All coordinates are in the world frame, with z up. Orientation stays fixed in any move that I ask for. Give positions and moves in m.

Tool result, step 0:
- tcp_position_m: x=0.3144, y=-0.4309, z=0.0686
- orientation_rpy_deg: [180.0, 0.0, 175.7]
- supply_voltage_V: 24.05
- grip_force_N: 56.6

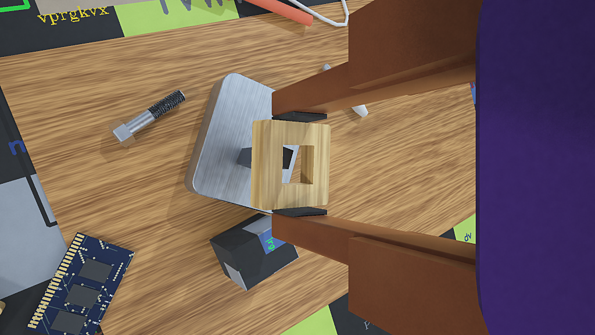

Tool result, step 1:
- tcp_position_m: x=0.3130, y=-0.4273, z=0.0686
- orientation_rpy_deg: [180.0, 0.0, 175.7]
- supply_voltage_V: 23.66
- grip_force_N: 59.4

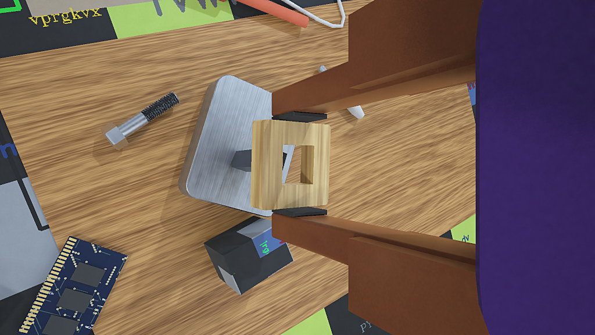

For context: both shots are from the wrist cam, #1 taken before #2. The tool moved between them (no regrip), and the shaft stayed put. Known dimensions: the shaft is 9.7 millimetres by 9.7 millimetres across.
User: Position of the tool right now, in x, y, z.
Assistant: x=0.3130, y=-0.4273, z=0.0686
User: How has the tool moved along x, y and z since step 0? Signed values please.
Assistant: x=-0.0014, y=0.0036, z=0.0000
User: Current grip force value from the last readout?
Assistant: 59.4 N
